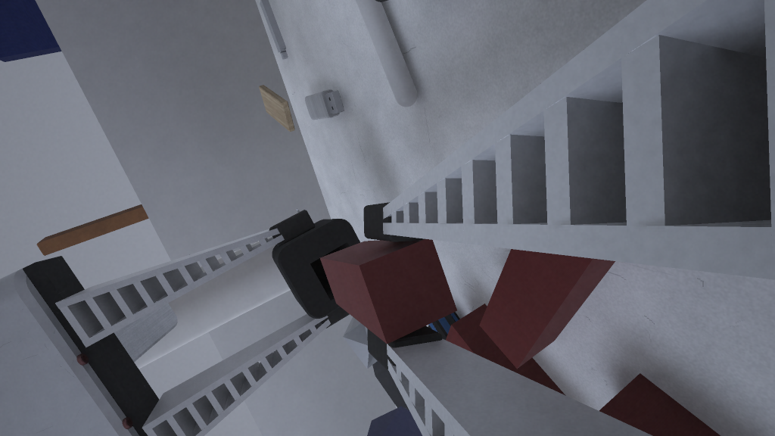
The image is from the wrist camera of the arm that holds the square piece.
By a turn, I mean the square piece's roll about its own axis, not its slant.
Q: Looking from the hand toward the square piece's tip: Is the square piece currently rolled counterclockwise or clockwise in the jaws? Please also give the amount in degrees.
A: 17° counterclockwise
